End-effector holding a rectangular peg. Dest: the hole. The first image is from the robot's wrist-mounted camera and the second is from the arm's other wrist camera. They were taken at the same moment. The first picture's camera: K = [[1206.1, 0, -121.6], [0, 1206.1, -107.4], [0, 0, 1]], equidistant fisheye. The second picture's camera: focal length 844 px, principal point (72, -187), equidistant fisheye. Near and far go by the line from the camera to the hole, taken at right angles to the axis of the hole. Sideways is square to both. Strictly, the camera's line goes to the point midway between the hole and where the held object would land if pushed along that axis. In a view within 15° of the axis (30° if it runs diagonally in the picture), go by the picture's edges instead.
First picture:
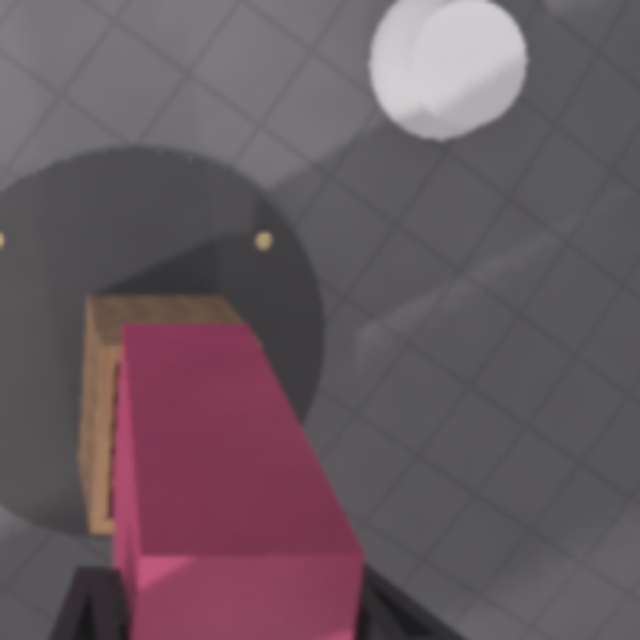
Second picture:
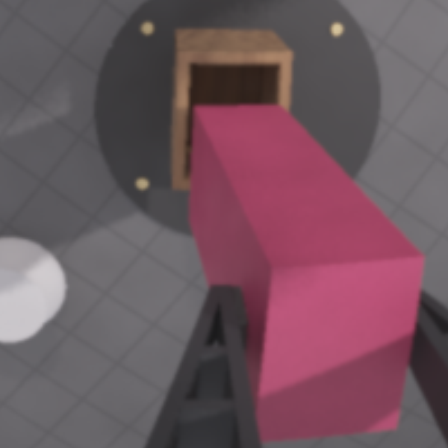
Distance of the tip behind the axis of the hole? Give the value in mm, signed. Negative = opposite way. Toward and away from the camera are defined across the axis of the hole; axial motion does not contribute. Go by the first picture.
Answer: -10.3

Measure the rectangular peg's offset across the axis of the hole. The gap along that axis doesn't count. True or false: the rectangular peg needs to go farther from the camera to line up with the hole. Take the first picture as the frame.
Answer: True

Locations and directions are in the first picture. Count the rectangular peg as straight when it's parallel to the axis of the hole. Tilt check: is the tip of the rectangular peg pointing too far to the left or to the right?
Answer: right

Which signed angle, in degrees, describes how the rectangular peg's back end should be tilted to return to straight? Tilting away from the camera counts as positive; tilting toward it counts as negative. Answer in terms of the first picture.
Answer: +2°

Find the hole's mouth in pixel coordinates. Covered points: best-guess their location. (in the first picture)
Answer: (176, 441)

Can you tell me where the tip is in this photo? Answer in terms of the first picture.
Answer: (179, 404)

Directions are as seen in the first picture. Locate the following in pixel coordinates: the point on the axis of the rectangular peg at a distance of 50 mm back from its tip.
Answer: (197, 487)

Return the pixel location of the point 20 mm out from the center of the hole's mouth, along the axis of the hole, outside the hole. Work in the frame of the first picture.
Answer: (188, 472)

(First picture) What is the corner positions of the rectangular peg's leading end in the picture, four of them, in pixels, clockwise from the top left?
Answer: (122, 322), (246, 323), (234, 481), (112, 480)

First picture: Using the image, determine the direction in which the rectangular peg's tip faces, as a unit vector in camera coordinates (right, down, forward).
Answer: [0.18, 0.12, 0.98]

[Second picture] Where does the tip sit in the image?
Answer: (235, 162)

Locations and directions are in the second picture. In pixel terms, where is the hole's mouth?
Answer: (232, 122)

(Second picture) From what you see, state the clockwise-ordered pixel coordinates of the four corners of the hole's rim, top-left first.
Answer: (189, 63), (280, 64), (273, 179), (184, 179)

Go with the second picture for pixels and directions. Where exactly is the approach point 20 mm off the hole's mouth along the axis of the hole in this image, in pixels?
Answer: (238, 140)

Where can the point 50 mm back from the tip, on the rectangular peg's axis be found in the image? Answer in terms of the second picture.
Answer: (266, 220)

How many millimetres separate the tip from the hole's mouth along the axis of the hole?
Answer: 6.7 mm

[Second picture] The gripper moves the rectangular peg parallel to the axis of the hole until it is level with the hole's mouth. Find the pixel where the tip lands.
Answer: (233, 156)

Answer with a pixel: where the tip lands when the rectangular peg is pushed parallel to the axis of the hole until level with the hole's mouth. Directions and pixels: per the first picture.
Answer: (175, 395)
